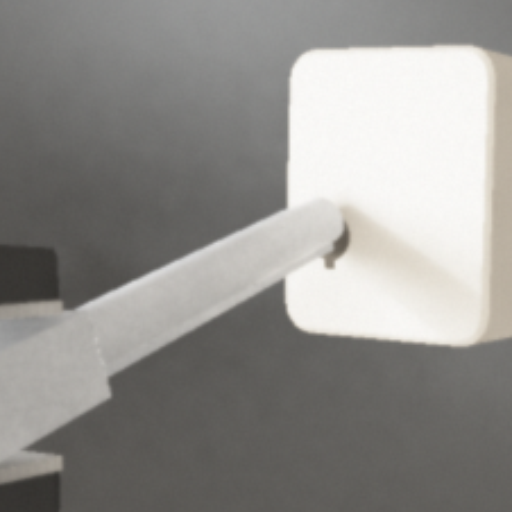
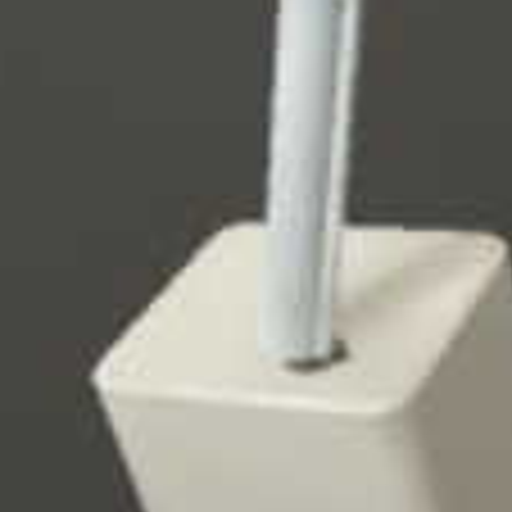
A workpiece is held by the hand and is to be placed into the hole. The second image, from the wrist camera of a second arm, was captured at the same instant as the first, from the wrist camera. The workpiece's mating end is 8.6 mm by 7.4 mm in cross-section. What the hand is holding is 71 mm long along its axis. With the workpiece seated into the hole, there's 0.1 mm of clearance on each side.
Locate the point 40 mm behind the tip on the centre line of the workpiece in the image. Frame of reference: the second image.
(313, 36)

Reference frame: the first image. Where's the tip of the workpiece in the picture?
(322, 219)

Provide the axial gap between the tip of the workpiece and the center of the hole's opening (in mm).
2 mm

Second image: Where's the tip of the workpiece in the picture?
(291, 341)

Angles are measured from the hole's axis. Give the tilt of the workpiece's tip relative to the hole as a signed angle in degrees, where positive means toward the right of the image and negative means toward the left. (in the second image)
-17°

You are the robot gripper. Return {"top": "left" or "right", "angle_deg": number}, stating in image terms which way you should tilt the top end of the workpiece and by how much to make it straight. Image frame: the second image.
{"top": "left", "angle_deg": 17}

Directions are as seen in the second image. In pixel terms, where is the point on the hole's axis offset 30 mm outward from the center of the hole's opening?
(247, 133)

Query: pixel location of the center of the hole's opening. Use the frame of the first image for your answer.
(330, 236)

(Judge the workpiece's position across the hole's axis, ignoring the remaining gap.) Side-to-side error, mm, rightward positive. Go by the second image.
-2 mm

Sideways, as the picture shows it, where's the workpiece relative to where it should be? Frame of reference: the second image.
Too far left

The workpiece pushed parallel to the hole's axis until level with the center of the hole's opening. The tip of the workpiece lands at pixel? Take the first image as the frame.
(329, 219)

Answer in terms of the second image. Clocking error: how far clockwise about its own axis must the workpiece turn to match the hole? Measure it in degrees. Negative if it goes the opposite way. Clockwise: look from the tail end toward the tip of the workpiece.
1

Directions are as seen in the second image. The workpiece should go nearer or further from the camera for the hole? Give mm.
Nearer, 2 mm.

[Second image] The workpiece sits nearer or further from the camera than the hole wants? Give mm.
Further, 2 mm.

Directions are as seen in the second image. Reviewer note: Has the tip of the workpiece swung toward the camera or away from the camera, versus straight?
The tip has swung 6° away from the camera.

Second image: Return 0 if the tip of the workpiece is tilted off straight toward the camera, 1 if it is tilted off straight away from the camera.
1

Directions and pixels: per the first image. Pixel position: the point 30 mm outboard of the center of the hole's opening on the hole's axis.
(171, 240)

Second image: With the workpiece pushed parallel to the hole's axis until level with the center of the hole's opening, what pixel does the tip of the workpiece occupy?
(295, 353)

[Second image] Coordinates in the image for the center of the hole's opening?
(315, 354)

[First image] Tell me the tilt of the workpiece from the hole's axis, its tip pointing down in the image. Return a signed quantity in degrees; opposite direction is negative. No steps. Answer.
-17

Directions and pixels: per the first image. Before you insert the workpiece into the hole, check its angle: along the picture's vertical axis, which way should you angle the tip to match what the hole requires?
Down
